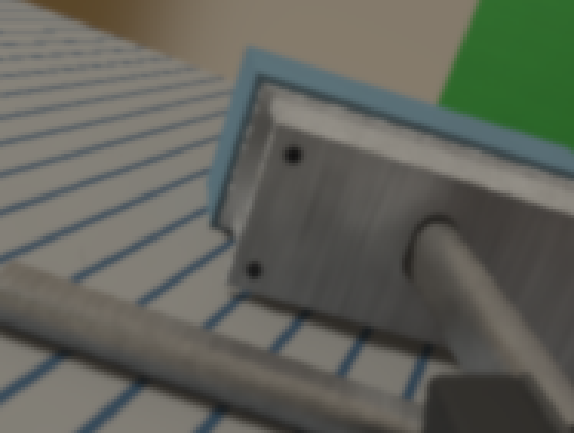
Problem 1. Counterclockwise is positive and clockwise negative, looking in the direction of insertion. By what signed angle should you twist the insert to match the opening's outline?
-17°
